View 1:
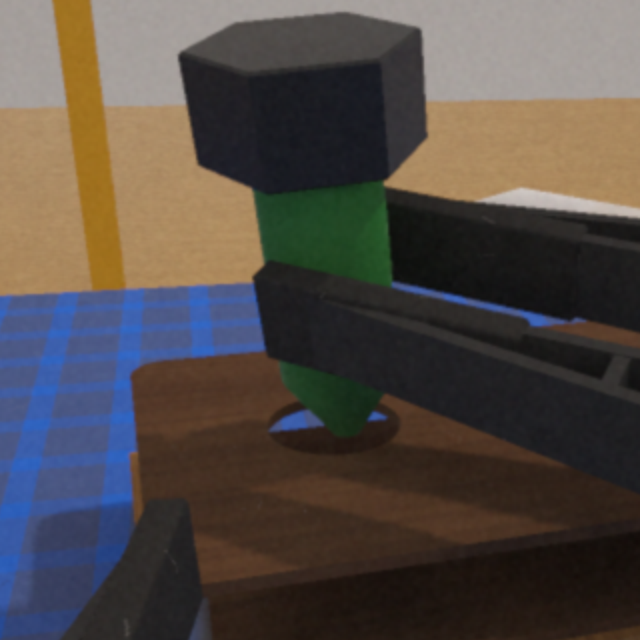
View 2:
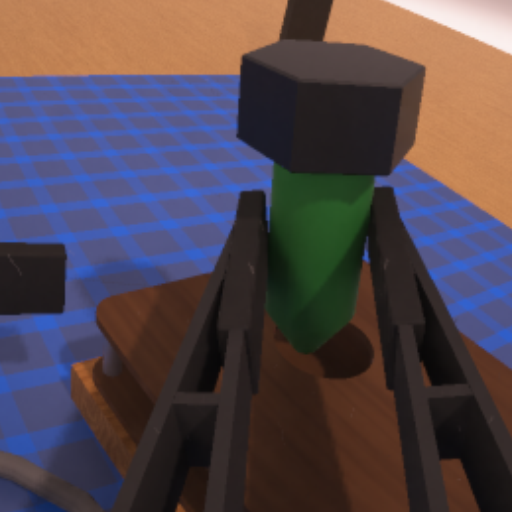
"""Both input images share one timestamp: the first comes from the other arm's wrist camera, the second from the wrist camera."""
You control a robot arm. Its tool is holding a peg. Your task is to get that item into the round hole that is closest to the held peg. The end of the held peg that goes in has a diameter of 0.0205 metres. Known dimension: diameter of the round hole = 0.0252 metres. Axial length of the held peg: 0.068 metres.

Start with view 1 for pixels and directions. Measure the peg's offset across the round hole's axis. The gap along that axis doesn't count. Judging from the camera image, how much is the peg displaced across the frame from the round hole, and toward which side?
2 mm toward the right
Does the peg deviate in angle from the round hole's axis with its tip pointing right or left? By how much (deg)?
5 deg right
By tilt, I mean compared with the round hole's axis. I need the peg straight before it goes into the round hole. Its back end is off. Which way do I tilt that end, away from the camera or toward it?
Away from the camera.
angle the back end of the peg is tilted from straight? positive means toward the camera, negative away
+7°
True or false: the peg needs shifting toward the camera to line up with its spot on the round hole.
False
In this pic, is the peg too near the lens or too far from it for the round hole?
Too near
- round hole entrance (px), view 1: [334, 423]
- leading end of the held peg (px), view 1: [346, 428]
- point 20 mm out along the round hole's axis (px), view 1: [331, 324]
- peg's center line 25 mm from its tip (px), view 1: [332, 304]
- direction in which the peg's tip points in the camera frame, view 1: [0.05, 0.82, 0.57]
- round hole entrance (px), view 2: [324, 343]
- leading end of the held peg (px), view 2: [305, 346]
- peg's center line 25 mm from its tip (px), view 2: [315, 255]
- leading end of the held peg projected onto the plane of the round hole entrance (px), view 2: [302, 355]
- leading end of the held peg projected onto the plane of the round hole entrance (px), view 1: [347, 442]
